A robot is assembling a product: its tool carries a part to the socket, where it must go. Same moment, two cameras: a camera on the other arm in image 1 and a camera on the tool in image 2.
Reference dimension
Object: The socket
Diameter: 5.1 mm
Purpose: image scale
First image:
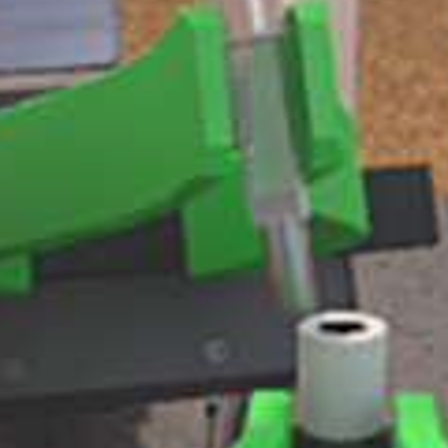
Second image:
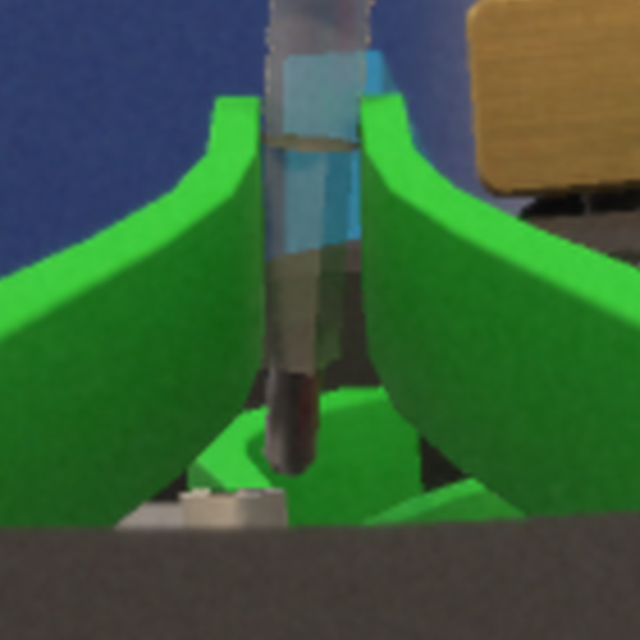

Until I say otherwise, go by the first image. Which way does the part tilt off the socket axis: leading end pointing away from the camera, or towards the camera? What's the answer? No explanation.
Towards
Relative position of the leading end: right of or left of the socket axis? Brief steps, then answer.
Leading end at [298, 315], socket at [342, 327]
Gap along the axis ≈ 1.7 mm
Pushed straight in, it lands at [298, 332]
Its miss has a component of 44.1 px left
Scale that way ≈ 9.9 px/mm
Offset = 44.1 / 9.9 = 4.5 mm
Answer: Left
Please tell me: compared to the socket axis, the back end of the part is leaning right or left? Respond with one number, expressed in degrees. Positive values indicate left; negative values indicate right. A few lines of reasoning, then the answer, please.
Leading end at [298, 315]
30 mm back along its center line: [246, 23]
If it were straight, that would be at [298, 20]
The difference has a component of 54.4 px left
At about 10.09 px/mm, that's 54.4 / 10.09 = 5.4 mm
Its back end leans asin(5.4 / 30) = 10° that way, so its leading end points right
Answer: 10
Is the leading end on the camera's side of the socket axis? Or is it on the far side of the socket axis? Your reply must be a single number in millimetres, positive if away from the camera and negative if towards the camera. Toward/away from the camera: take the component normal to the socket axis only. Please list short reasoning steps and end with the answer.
The first image: leading end at [298, 315], socket at [342, 327]
The second image: leading end at [289, 470], socket at [233, 492]
Let g be the gap along the axis, d the offset away from the first image's camera, and s the offset to the right in the first image
s ≈ -4.5 mm
In the first image it looks 1.1 mm out along the axis: 0.95 g + 0.32 d = 1.1
In the second image it looks 1.7 mm out along the axis: 1.0 g - 0.05 d + 0.02 s = 1.7
Solving: g = 1.7 mm, d = -1.6 mm
Answer: -1.6
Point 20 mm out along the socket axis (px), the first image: [343, 135]
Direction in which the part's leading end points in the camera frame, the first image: [0.18, 0.98, -0.13]
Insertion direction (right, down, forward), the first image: [-0.01, 0.99, 0.10]
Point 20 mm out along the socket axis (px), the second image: [224, 256]
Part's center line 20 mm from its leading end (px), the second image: [304, 240]
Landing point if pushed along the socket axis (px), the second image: [290, 490]
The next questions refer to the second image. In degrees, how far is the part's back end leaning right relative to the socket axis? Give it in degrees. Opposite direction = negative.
5
